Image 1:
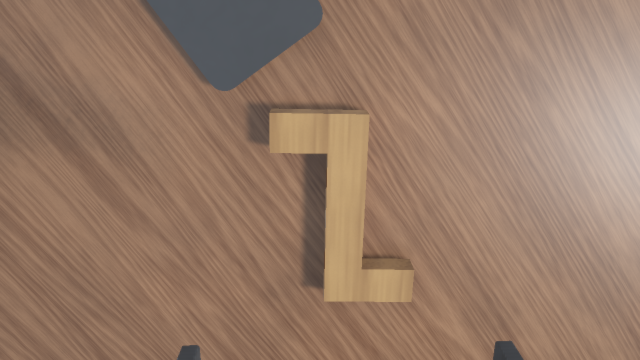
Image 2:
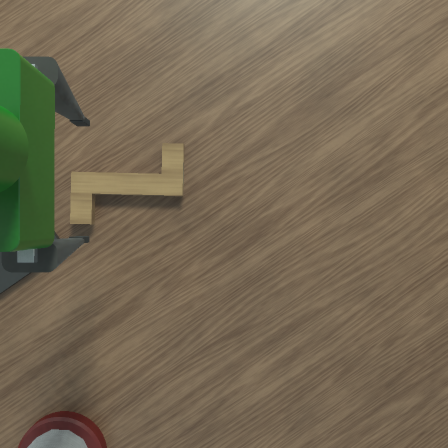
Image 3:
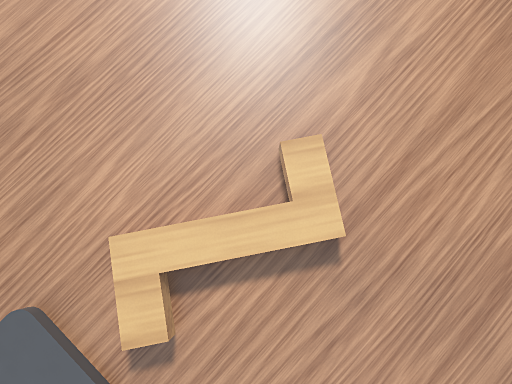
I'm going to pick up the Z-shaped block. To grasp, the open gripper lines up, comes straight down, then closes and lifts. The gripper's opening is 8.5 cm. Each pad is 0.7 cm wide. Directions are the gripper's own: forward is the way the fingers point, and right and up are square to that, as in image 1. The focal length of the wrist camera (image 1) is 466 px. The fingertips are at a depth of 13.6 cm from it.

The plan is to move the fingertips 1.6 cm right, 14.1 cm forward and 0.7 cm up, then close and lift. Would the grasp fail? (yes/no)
no

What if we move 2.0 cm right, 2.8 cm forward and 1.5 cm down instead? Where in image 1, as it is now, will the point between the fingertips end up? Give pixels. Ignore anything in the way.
(396, 337)

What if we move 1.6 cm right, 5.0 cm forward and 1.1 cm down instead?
(376, 296)
